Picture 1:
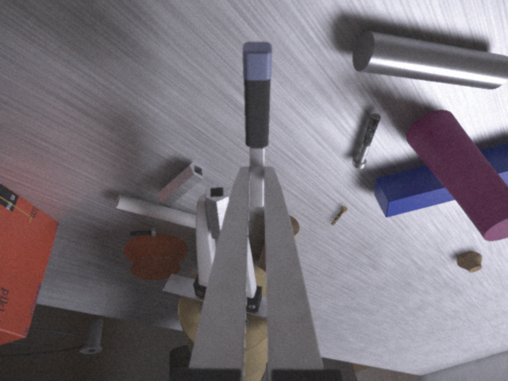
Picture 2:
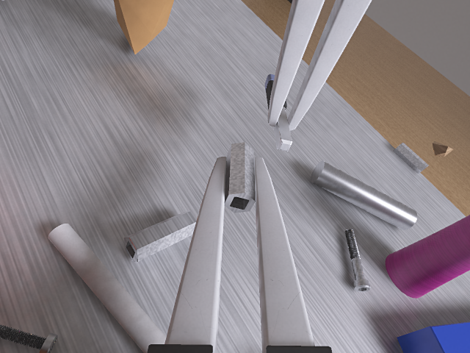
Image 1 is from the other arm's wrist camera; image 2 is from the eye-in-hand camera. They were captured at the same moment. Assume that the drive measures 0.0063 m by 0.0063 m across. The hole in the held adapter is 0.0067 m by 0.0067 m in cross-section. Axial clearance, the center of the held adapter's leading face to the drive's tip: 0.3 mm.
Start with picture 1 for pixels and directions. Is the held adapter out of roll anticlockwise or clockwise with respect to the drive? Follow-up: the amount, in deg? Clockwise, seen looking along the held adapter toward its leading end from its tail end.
5° clockwise

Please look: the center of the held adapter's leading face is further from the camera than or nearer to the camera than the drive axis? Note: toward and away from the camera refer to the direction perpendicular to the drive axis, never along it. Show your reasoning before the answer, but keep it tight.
Picture 1: leading end at (216, 192), drive at (256, 203)
Picture 2: leading end at (240, 151), drive at (284, 146)
Let g be the gap along the axis, d the offset away from picture 1's camera, and s the offset to the right in picture 1
s ≈ -19.8 mm
In picture 1 it looks -5.9 mm out along the axis: 0.69 g - 0.72 d - 0.06 s = -5.9
In picture 2 it looks -1.8 mm out along the axis: 0.6 g + 0.67 d + 0.45 s = -1.8
Solving: g = 0.4 mm, d = 10.2 mm
So: Further

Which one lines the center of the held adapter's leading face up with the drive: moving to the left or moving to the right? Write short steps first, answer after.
Leading end at (216, 192), drive at (256, 203)
Gap along the axis ≈ 0.3 mm
Pushed straight on, it lands at (216, 191)
Its miss has a component of 39.3 px to the left
Scale that way ≈ 1.98 px/mm
Offset = 39.3 / 1.98 = 19.8 mm
So: Right

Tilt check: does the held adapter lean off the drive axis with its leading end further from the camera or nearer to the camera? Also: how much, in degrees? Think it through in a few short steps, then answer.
Leading end at (216, 192)
20 mm back along its center line: (219, 217)
If it were straight, that would be at (219, 217)
The difference has a component of 0.8 px further from the camera
At about 1.34 px/mm, that's 0.8 / 1.34 = 0.6 mm
Its tail end leans asin(0.6 / 20) = 2° that way, so its leading end points nearer to the camera
So: 2° nearer

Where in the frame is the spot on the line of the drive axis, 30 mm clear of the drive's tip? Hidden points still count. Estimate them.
(256, 240)

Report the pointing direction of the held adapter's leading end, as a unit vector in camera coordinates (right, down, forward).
[0.00, -0.70, -0.71]

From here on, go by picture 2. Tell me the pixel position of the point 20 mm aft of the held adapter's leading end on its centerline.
(239, 179)

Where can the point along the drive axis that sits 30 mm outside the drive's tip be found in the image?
(292, 188)

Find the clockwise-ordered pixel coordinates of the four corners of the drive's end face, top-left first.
(281, 141), (291, 143), (287, 151), (278, 149)

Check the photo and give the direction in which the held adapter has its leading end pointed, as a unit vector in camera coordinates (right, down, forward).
[0.02, -0.68, 0.73]

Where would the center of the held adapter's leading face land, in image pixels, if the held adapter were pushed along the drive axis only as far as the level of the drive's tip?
(240, 151)

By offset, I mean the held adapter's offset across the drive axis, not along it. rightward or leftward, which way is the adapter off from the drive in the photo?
leftward

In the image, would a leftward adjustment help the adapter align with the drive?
No
